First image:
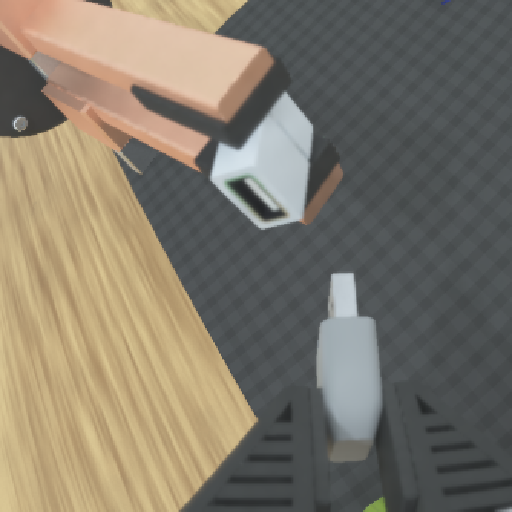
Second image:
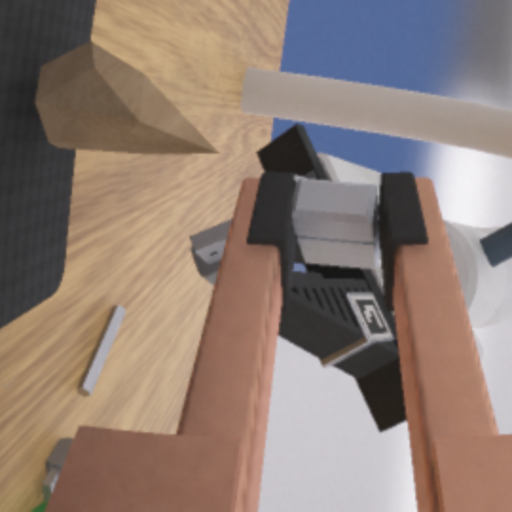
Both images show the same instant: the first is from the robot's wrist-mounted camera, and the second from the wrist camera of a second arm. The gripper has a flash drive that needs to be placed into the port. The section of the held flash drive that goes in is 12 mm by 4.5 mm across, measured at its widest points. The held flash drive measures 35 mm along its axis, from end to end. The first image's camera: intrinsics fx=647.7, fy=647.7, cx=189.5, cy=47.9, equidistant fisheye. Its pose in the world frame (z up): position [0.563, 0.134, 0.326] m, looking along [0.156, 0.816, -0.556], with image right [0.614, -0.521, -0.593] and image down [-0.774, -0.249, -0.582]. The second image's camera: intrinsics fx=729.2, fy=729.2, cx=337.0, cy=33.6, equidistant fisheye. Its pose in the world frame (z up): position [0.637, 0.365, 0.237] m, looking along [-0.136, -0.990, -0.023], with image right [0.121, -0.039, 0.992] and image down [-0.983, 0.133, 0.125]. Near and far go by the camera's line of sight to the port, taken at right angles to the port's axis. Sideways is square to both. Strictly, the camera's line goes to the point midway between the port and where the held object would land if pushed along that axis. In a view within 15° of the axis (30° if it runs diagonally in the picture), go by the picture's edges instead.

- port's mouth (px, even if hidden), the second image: [343, 247]
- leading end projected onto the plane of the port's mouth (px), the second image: [212, 231]

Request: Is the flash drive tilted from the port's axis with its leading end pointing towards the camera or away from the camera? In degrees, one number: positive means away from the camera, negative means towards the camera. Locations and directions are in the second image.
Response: -8

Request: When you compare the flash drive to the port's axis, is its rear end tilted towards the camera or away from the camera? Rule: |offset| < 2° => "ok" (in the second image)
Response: away

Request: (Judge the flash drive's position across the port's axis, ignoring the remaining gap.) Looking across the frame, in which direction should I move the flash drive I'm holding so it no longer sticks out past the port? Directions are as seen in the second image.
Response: To the right.

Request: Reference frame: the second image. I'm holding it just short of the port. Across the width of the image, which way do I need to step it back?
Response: To the right.
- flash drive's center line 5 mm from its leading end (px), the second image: [219, 240]

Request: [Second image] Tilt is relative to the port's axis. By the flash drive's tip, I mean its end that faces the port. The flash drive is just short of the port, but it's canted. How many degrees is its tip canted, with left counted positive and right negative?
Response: +5°

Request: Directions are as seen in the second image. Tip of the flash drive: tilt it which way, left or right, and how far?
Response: 5° to the right
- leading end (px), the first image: [340, 289]
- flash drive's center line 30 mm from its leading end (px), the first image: [349, 423]
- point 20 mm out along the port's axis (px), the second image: [350, 280]

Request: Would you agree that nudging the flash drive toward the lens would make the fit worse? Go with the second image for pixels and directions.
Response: No

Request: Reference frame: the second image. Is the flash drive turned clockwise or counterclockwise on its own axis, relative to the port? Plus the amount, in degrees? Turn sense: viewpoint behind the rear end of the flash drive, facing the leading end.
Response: clockwise, 31°

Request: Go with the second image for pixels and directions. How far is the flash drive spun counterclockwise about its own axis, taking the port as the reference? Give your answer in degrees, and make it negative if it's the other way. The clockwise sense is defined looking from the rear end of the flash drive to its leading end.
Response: -31
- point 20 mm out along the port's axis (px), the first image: [238, 298]
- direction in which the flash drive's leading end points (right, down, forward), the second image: [-0.12, -0.53, -0.84]
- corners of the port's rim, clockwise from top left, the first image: [225, 182], [249, 175], [288, 215], [264, 221]
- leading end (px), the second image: [214, 234]
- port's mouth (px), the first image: [257, 199]
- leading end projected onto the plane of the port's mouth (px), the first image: [341, 282]

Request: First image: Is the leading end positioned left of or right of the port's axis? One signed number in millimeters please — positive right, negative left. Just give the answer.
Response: +17.9

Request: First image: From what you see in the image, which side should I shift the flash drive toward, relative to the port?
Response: The left
